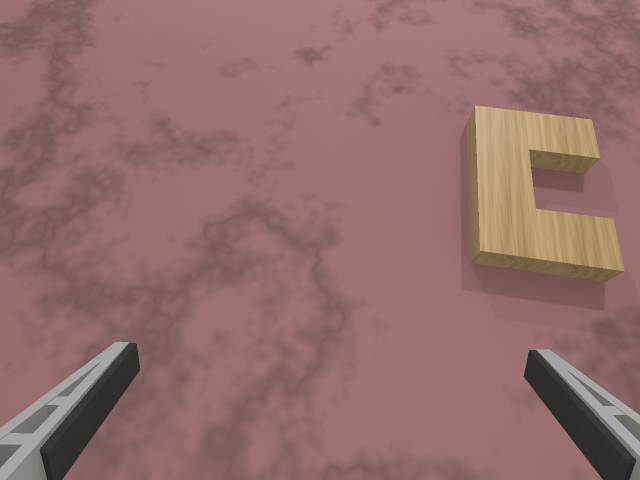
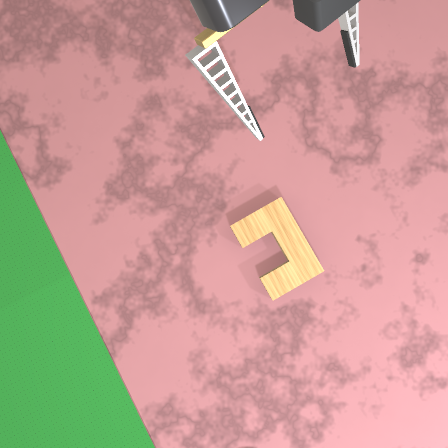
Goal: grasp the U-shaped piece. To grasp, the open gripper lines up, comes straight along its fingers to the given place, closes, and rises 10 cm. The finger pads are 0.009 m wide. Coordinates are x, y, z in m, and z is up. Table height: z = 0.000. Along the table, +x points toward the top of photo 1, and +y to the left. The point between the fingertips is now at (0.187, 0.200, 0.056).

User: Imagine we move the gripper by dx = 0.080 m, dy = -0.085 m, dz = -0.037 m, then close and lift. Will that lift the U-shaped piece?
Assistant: No

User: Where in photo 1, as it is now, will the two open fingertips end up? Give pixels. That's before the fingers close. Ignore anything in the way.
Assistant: (401, 190) and (632, 194)

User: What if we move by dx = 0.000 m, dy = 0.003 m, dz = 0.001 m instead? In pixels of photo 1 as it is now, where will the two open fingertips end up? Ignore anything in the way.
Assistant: (128, 355) and (516, 362)

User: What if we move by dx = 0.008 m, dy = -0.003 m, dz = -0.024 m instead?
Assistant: (182, 345) and (495, 351)
